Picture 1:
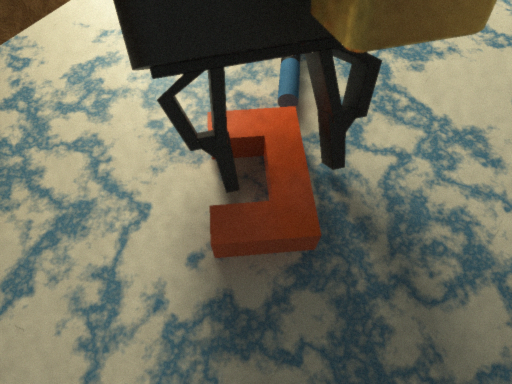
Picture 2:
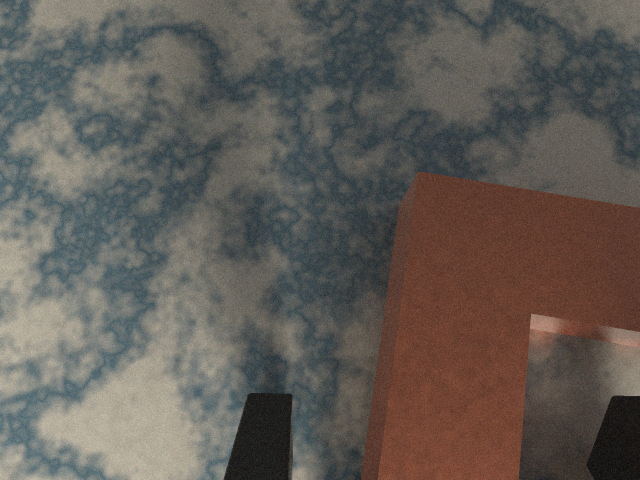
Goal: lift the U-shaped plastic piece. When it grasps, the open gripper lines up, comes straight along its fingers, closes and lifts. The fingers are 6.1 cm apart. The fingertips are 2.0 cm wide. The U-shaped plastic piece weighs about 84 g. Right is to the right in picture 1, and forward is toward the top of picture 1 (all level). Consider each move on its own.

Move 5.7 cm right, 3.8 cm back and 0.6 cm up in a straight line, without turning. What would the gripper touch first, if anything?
The U-shaped plastic piece

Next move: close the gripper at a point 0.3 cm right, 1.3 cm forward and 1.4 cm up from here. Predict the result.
It's held firmly, and lifts cleanly.

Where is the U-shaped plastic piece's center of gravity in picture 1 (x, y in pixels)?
(266, 176)

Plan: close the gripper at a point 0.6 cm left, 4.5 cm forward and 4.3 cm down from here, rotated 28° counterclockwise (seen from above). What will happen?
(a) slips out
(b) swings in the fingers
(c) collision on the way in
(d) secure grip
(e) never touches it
c

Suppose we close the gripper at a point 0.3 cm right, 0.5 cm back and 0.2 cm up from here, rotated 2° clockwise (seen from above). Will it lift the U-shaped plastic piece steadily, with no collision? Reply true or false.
true
